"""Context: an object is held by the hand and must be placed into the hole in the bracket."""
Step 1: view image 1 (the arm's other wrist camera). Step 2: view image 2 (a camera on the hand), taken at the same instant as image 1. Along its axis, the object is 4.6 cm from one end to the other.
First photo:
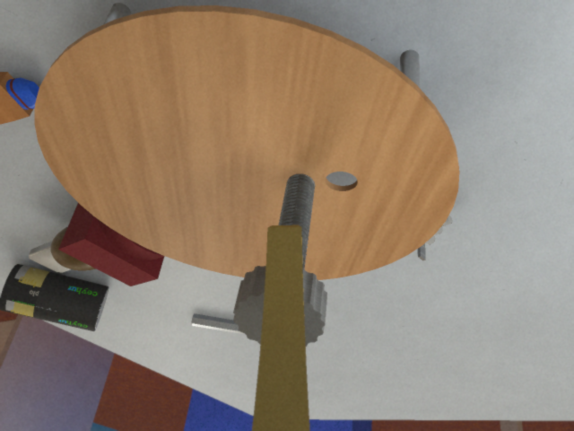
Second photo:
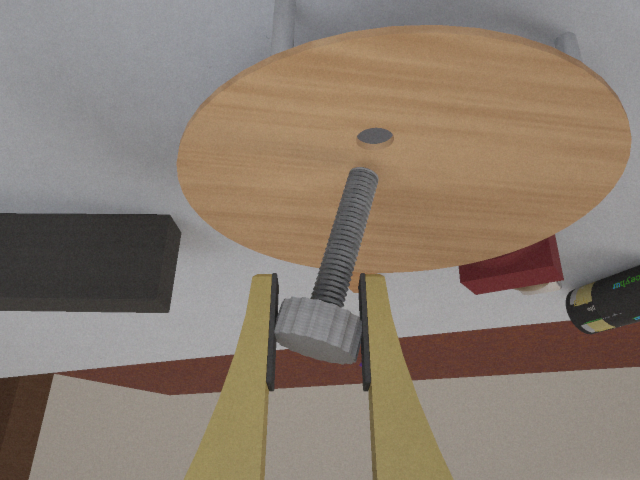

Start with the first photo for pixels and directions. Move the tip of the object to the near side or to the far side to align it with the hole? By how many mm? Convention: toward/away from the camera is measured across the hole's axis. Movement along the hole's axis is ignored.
Far side, 1 mm

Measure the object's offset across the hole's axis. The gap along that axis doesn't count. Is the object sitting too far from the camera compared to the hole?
No

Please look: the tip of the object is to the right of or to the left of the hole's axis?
Left

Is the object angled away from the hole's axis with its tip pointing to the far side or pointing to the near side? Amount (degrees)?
Far side, 15 deg
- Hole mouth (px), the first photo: (341, 181)
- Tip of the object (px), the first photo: (300, 184)
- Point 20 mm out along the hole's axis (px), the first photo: (336, 244)
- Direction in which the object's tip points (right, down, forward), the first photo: [0.12, -0.66, 0.74]
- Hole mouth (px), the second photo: (374, 139)
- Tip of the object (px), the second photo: (364, 175)
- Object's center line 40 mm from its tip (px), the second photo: (320, 323)
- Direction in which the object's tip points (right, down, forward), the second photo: [0.28, -0.87, 0.42]
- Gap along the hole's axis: 3 mm
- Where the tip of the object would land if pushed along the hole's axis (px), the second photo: (363, 164)
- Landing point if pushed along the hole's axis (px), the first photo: (302, 175)

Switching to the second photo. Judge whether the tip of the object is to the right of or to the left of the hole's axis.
Left
